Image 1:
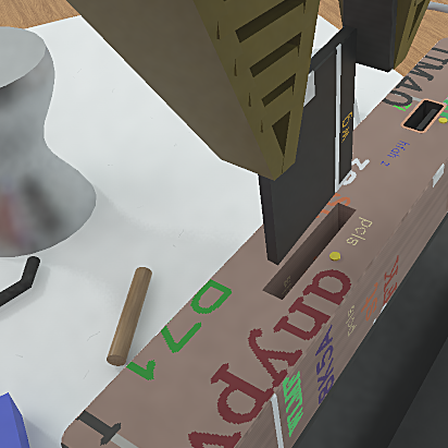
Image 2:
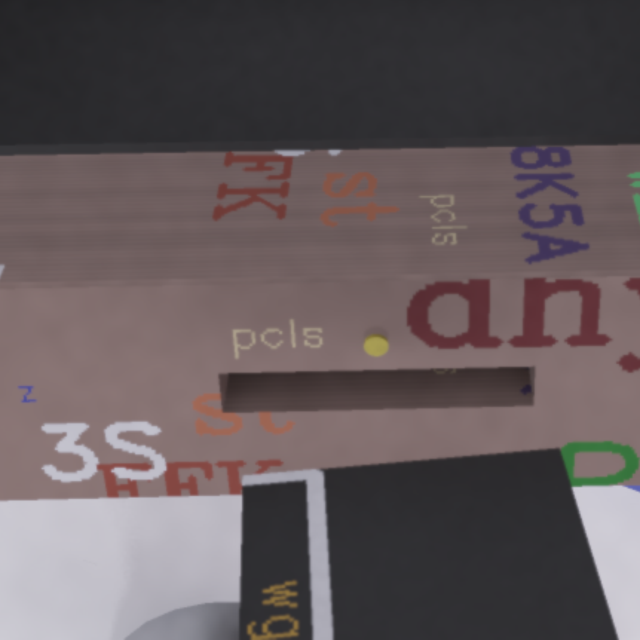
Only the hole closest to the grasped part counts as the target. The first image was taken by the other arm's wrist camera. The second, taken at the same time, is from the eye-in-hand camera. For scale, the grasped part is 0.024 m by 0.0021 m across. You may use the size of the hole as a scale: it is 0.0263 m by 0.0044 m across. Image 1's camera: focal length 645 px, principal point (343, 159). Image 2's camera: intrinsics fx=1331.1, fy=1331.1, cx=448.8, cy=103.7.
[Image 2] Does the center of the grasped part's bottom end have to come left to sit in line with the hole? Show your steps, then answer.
Leading end at (403, 470), hole at (377, 389)
Gap along the axis ≈ 11.1 mm
Pushed straight in, it lands at (402, 372)
Its miss has a component of 24.9 px right
Scale that way ≈ 12.01 px/mm
Offset = 24.9 / 12.01 = 2.1 mm
Answer: Yes

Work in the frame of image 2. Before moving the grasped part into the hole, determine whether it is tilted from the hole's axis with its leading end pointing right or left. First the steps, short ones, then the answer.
Leading end at (403, 470)
10 mm back along its center line: (416, 566)
If it were straight, that would be at (403, 576)
The difference has a component of 12.9 px right
At about 14.47 px/mm, that's 12.9 / 14.47 = 0.9 mm
Its tail end leans asin(0.9 / 10) = 5° that way, so its leading end points left
Answer: Left

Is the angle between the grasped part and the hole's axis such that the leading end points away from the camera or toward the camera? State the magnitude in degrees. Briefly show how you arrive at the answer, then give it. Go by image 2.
If it were straight, the grasped part would be seen about 45° from end-on
It's seen about 40° from end-on
Its tail end leans 45 - 40 = 5° toward the camera, so its leading end points away from the camera
Answer: 5° away
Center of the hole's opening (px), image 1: (312, 247)
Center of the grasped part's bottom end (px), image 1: (312, 214)
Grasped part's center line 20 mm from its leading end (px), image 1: (309, 130)
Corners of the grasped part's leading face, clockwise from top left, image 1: (341, 169), (351, 173), (278, 266), (267, 260)
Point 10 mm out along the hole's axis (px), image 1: (310, 208)
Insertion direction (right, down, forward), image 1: [0.01, 0.78, 0.62]
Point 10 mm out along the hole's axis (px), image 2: (376, 478)
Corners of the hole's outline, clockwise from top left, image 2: (218, 373), (535, 366), (533, 406), (222, 413)
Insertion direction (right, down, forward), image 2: [-0.03, -0.50, 0.87]
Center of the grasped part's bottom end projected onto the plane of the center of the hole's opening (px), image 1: (314, 258)

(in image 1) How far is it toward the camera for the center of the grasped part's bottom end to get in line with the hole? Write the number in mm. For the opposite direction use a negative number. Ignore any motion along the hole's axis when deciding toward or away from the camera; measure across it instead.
-2.8

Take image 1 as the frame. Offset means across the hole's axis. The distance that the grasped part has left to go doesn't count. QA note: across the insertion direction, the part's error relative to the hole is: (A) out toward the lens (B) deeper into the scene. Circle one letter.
A

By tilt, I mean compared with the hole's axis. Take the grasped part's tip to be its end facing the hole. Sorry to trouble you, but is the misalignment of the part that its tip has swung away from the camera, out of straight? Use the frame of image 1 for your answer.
Yes

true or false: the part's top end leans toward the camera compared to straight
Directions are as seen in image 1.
true
